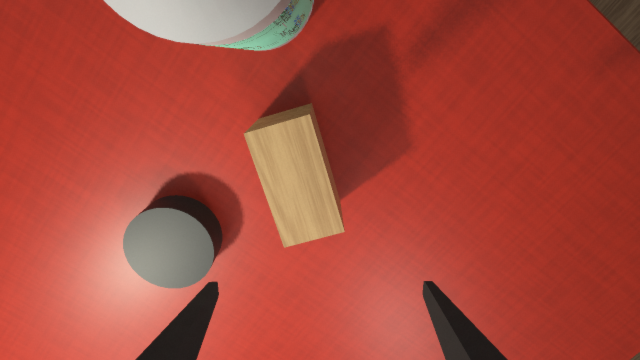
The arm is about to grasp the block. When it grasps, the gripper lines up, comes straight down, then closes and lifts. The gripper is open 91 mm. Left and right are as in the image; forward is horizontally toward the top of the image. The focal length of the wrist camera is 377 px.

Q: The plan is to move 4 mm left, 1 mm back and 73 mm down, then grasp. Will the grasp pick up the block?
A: Yes.
